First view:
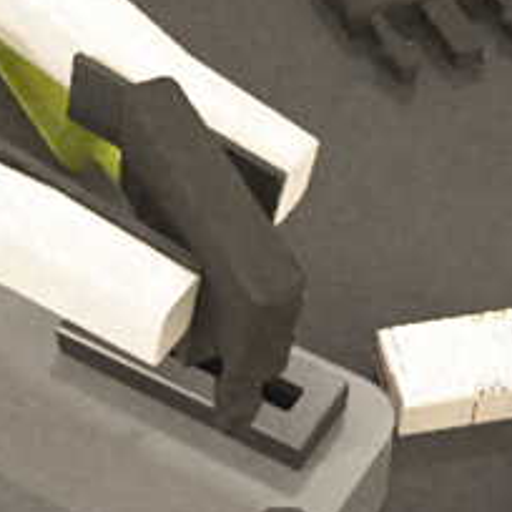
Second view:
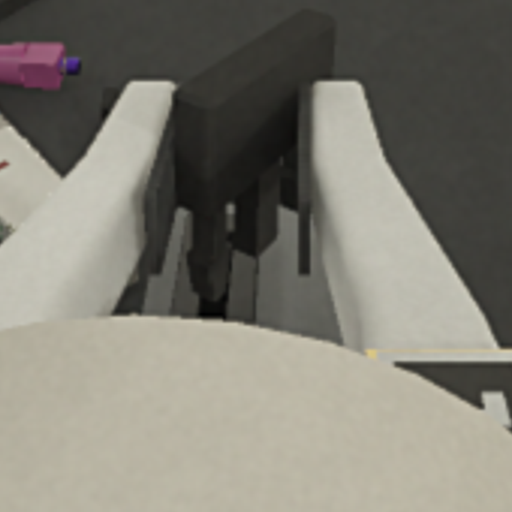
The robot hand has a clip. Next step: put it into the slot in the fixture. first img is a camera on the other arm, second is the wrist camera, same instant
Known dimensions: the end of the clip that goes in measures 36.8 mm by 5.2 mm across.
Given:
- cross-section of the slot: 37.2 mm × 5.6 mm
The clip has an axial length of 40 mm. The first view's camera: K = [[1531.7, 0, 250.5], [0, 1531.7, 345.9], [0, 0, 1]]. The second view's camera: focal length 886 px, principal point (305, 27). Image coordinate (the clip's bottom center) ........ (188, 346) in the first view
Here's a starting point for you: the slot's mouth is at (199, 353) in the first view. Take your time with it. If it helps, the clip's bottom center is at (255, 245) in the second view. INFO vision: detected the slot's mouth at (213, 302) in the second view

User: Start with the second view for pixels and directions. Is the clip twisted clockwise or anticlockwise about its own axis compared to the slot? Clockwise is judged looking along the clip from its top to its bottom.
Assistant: clockwise
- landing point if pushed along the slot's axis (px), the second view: (254, 289)
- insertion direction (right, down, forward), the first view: [0.00, 0.63, 0.78]
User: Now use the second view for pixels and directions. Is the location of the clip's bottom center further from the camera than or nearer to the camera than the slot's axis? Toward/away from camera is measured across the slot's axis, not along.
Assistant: further
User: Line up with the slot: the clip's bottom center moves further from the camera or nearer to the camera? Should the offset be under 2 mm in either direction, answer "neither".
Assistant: nearer
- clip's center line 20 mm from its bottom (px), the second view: (258, 152)
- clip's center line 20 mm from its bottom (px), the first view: (200, 270)
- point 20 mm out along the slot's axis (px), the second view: (211, 225)
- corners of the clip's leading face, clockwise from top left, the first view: (127, 272), (156, 262), (253, 425), (222, 437)
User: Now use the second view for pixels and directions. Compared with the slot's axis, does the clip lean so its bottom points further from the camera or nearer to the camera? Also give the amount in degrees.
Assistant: nearer, 9 degrees
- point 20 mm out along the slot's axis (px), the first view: (196, 272)
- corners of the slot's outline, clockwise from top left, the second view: (208, 229), (235, 230), (219, 389), (186, 388)
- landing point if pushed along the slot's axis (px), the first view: (191, 393)
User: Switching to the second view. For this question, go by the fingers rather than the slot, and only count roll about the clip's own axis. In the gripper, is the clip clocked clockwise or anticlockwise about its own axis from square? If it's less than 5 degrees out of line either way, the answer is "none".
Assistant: clockwise
